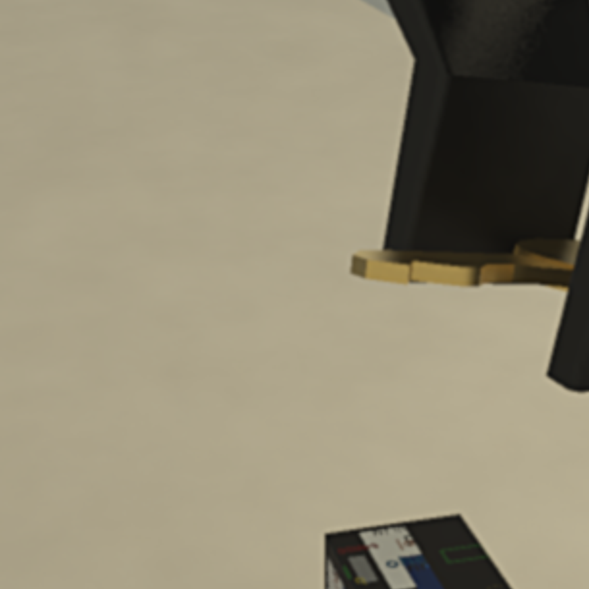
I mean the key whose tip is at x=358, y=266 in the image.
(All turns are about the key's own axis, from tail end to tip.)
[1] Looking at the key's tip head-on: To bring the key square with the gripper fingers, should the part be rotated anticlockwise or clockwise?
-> clockwise
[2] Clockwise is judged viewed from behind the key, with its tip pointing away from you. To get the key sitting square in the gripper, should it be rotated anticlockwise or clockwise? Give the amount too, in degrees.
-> 9 degrees anticlockwise
